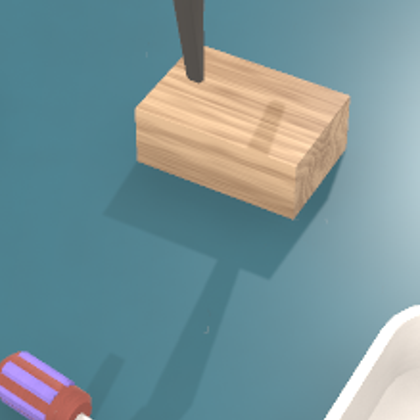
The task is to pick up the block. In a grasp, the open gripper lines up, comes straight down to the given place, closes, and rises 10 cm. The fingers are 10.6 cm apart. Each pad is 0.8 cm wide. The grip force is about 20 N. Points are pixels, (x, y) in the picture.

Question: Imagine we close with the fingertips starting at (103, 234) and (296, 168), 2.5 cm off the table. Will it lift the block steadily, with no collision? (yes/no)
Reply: no
